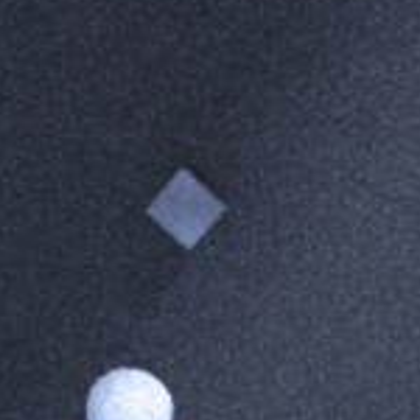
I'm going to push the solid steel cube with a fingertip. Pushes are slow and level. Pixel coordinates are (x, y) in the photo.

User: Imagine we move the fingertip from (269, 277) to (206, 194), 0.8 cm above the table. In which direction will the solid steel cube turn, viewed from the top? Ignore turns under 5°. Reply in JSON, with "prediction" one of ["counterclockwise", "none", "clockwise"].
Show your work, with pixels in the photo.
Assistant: In the photo, it goes mostly up.
The center of mass is at (189, 205).
The push's line passes right of the center of mass.
Pushing up, right of the center of mass, turns it counterclockwise.
Answer: {"prediction": "counterclockwise"}
